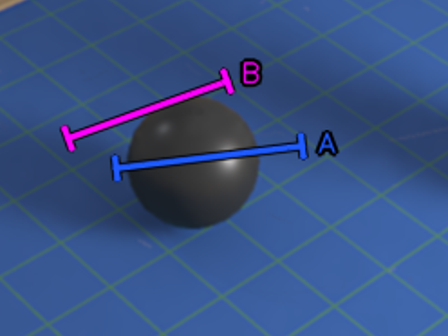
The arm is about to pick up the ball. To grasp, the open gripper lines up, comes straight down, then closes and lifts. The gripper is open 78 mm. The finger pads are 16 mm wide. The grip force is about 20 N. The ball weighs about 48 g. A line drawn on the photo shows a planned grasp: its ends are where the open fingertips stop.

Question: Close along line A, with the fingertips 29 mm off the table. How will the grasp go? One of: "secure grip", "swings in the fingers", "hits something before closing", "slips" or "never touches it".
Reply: secure grip
